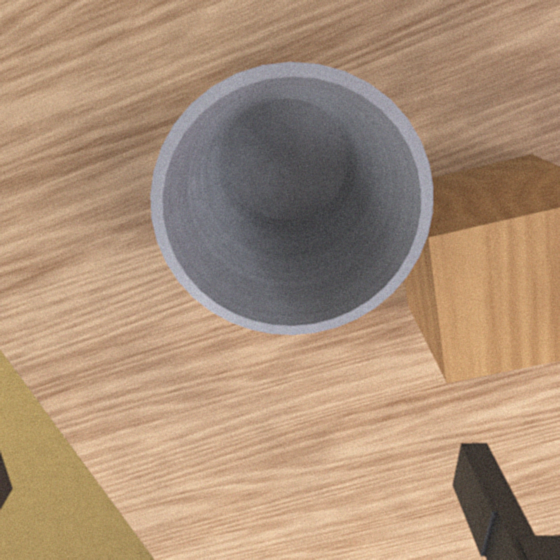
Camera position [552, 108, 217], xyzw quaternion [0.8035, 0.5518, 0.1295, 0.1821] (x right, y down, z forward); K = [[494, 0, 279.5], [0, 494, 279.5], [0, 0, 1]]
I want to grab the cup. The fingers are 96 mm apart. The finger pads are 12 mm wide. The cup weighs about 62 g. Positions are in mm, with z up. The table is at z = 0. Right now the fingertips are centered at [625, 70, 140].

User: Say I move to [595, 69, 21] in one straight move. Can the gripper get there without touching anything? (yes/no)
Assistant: no

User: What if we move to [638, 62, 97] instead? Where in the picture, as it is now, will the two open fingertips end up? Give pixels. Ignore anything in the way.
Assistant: [78, 395] and [393, 393]

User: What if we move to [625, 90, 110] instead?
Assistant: [126, 359] and [493, 356]

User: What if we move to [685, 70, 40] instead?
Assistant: [196, 386] and [411, 384]

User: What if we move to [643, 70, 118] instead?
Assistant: [86, 451] and [444, 448]

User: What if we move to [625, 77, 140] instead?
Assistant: [34, 458] and [488, 455]

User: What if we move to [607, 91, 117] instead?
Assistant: [87, 315] and [496, 313]
